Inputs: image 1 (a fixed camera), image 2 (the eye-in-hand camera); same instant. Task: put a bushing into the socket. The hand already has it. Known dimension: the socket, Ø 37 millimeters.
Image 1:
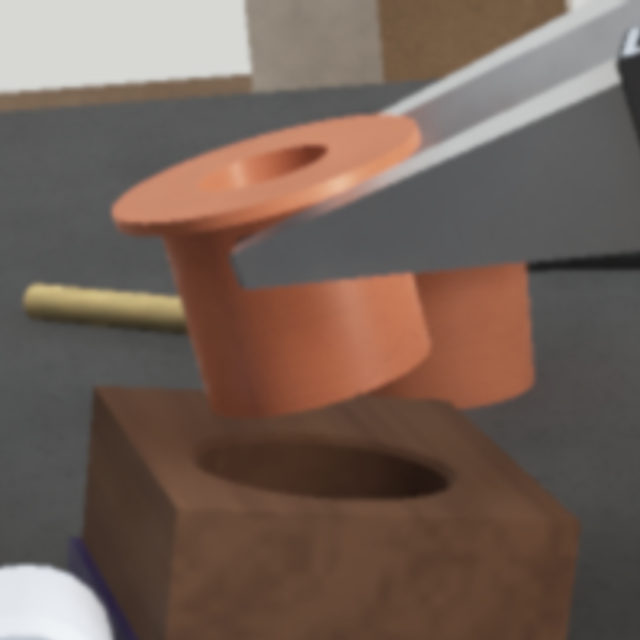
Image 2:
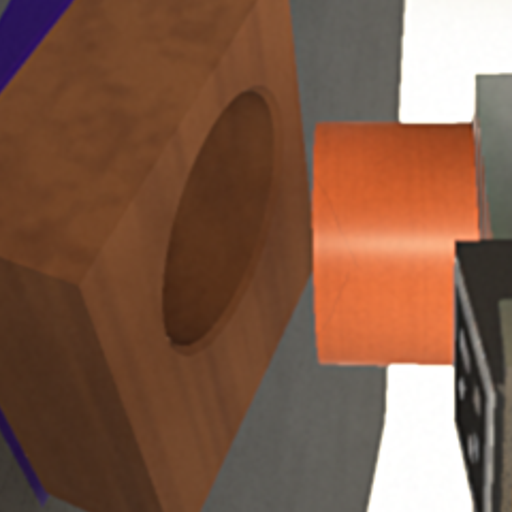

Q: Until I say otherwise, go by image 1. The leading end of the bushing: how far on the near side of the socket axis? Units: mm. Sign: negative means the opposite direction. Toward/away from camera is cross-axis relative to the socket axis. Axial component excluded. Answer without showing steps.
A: -0.2
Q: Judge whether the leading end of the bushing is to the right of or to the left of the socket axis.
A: Left
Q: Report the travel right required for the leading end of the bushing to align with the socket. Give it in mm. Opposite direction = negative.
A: +1.7
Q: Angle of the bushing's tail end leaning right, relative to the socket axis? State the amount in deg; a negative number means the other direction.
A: -20
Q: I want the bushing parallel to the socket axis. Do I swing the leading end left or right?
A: Left
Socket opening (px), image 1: (322, 465)
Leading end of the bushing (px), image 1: (319, 375)
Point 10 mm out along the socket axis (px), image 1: (329, 397)
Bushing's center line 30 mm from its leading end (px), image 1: (264, 172)
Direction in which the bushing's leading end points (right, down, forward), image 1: [0.28, 0.88, 0.39]
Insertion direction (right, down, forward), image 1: [-0.08, 0.93, 0.36]
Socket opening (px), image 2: (228, 219)
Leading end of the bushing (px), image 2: (319, 240)
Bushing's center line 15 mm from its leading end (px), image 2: (430, 241)
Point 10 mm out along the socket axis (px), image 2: (294, 240)
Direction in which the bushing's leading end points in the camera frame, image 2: [-0.99, 0.02, 0.16]
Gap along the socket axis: 13.0 mm
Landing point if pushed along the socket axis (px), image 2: (233, 213)
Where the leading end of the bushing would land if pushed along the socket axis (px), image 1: (310, 463)
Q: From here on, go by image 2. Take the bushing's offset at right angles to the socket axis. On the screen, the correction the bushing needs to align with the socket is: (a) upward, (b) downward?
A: (b) downward
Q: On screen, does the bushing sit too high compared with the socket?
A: Yes
